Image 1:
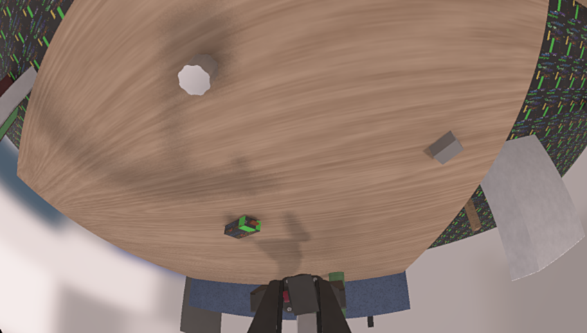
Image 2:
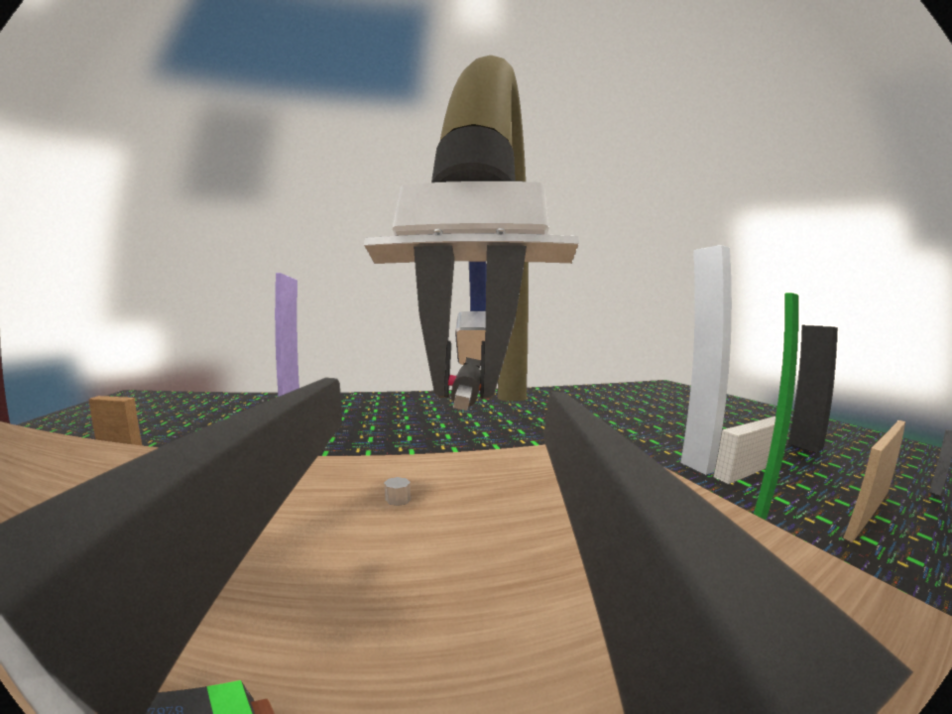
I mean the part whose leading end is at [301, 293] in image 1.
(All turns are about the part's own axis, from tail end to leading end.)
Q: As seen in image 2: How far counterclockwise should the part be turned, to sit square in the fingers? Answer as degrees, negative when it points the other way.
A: 11
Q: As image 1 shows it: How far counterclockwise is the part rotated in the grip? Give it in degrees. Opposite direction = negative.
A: 11
